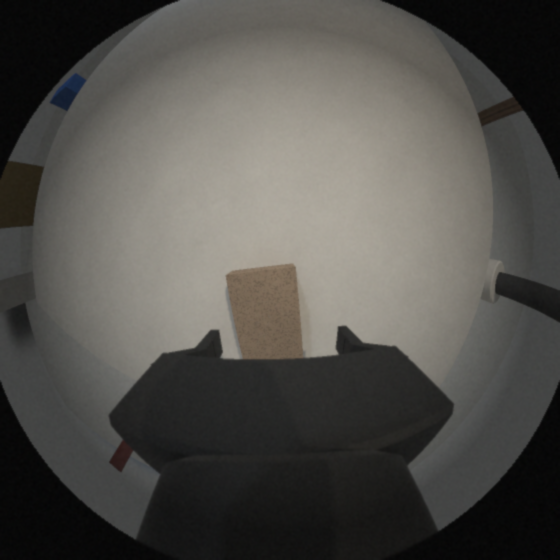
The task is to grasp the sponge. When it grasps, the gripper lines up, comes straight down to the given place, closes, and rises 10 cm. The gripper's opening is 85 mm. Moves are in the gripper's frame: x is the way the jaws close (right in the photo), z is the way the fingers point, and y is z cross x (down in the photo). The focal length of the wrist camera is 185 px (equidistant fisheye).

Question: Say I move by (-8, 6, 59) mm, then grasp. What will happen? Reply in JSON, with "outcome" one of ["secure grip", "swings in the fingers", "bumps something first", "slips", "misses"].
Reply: {"outcome": "secure grip"}

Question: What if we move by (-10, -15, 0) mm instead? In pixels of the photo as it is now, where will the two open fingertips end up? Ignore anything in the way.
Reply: (205, 322) and (324, 320)

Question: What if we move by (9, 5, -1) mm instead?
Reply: (233, 347) and (347, 342)
